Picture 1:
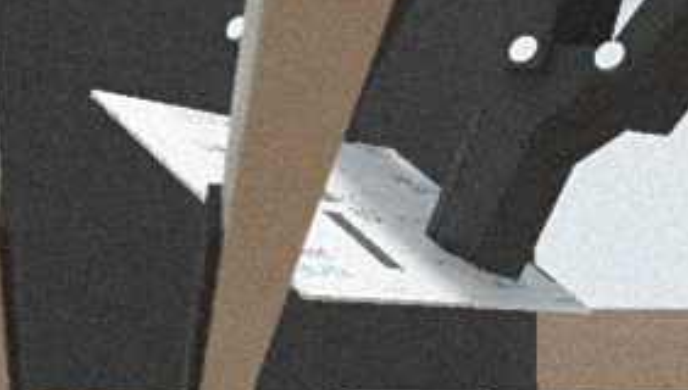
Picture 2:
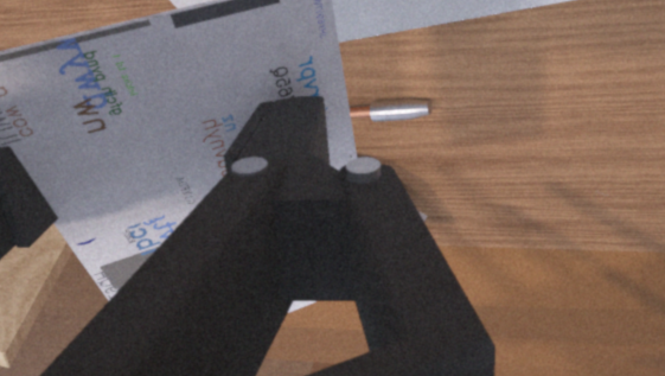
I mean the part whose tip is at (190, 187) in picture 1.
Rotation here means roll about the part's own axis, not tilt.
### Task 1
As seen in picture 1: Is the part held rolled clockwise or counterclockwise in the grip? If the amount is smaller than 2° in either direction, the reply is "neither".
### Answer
Clockwise

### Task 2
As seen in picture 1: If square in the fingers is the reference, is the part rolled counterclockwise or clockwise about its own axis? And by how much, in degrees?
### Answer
25.5° clockwise

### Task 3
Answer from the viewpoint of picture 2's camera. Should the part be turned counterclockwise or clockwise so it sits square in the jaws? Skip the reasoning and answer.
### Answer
Clockwise
